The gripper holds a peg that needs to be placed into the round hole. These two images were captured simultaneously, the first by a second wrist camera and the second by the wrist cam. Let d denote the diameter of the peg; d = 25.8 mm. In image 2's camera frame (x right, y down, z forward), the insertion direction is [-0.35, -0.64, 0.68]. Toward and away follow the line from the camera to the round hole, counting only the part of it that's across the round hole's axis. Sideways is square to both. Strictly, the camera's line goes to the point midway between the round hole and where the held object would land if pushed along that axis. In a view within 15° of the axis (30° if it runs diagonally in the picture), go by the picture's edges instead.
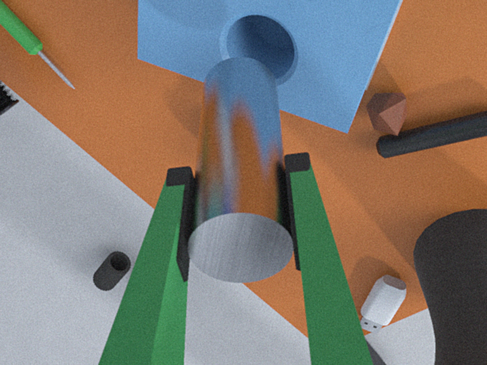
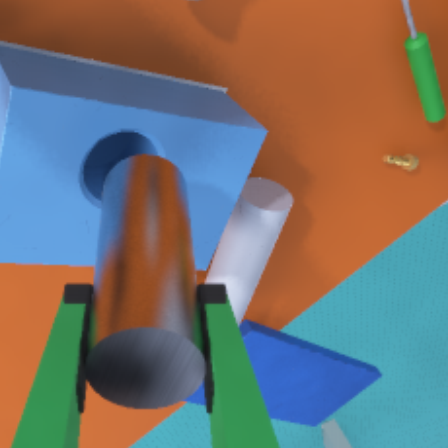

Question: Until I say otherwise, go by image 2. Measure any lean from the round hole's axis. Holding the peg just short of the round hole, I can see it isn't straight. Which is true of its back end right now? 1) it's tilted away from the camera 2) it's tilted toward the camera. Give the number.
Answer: 2
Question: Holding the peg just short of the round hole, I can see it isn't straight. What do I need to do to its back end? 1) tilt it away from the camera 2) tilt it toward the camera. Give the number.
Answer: 1
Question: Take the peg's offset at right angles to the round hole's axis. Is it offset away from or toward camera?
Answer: Toward
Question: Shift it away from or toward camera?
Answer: Away
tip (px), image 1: [240, 90]
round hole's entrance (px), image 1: [258, 51]
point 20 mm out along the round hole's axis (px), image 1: [238, 79]
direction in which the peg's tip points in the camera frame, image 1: [0.00, -0.66, 0.75]
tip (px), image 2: [145, 193]
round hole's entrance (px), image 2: [123, 171]
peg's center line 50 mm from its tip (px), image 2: [145, 299]
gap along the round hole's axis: 20.7 mm
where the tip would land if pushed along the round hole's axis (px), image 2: [123, 161]
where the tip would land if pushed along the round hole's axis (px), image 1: [259, 61]
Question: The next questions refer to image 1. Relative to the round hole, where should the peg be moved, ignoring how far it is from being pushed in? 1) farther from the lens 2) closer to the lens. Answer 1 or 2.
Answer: 2
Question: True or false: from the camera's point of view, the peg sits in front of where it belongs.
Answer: False
